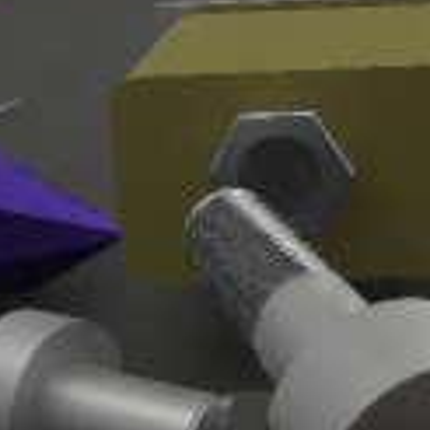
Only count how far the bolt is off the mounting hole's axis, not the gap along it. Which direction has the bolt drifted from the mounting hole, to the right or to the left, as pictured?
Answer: It has drifted to the left.
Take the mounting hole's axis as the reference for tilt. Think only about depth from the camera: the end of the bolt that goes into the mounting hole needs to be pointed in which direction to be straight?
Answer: Toward the camera
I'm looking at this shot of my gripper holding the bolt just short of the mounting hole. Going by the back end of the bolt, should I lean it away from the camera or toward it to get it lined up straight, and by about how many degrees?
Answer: Away from the camera, 8.0°
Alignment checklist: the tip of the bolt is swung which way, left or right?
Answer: left
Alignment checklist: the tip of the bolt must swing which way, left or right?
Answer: right
